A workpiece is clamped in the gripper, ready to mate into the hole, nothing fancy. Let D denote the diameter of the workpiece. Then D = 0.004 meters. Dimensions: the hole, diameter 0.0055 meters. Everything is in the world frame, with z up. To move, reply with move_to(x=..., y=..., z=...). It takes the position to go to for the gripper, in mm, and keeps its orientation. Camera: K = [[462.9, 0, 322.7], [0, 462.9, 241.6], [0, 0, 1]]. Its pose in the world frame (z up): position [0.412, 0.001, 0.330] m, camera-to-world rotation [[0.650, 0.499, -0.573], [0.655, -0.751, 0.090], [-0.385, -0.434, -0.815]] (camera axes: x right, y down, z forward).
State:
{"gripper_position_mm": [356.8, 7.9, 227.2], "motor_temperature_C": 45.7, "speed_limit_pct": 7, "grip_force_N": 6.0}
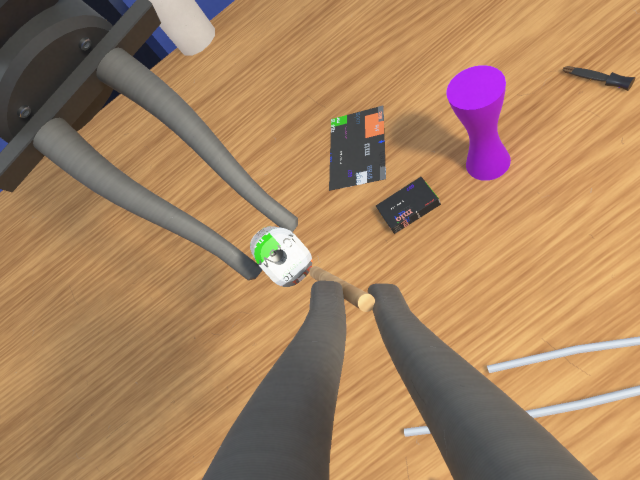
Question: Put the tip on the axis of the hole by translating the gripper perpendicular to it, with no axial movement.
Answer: move_to(x=349.1, y=3.8, z=235.0)
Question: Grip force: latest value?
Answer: 6.0 N
